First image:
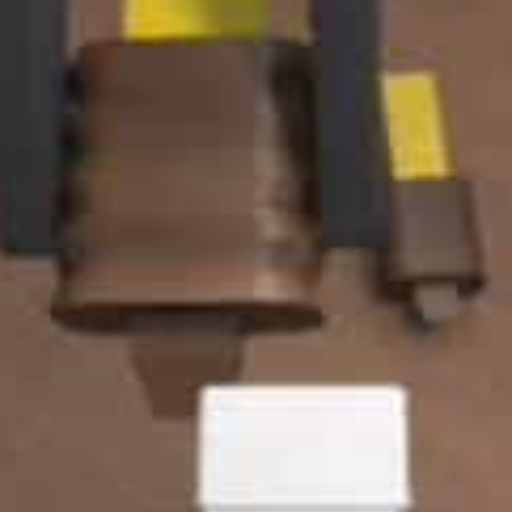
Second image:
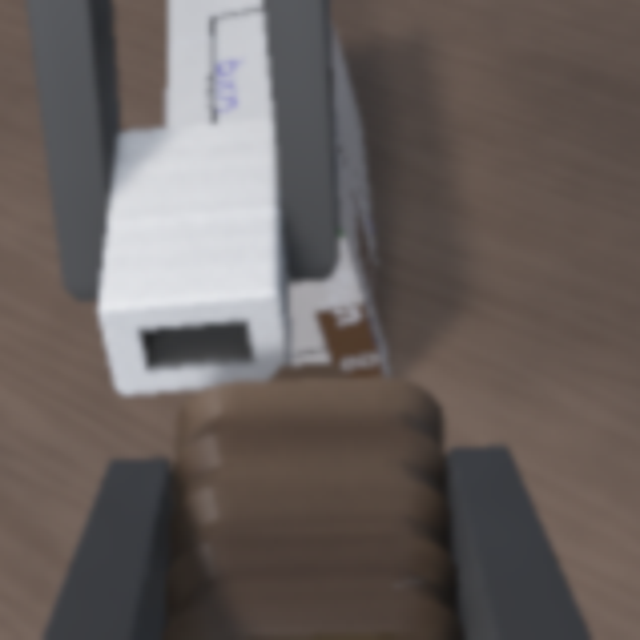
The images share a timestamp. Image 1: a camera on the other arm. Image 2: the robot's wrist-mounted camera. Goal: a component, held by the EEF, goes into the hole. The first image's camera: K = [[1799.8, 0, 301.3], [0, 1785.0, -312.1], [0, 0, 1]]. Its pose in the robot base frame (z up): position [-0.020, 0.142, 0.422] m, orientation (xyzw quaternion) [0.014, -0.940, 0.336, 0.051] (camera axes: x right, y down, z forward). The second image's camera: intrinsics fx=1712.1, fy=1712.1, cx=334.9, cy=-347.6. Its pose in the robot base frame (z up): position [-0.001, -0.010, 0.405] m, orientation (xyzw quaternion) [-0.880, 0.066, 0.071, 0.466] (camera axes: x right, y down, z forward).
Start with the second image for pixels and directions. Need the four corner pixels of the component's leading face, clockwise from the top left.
[281, 363], [336, 362], [336, 384], [282, 385]

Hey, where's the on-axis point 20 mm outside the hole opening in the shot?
[188, 539]

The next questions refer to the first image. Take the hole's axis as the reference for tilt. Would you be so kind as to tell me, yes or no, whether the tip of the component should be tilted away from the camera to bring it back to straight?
No

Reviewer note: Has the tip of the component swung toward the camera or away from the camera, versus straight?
The tip has swung 5° away from the camera.

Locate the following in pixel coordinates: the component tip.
[185, 415]

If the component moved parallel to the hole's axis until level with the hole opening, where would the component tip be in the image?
[185, 419]

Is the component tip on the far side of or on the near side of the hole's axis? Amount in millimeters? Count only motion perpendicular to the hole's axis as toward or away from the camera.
Far side, 5.5 mm

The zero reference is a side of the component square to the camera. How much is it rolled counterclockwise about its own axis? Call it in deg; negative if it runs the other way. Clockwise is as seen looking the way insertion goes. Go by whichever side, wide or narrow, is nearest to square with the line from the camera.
-8

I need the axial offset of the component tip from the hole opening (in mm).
0.3 mm

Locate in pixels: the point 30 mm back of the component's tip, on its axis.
[195, 91]

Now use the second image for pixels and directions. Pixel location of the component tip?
[309, 374]

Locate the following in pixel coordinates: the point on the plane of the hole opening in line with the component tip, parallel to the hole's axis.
[309, 371]

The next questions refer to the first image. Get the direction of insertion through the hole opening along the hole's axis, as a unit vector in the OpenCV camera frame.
[0.00, 0.82, -0.57]

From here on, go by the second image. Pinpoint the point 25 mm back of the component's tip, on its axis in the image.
[312, 607]

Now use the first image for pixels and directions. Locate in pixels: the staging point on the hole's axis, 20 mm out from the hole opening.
[301, 183]

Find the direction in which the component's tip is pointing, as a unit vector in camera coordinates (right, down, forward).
[0.00, 0.87, -0.49]

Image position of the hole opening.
[301, 405]

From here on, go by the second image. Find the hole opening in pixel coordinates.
[196, 346]

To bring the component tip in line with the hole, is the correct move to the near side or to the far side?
Near side
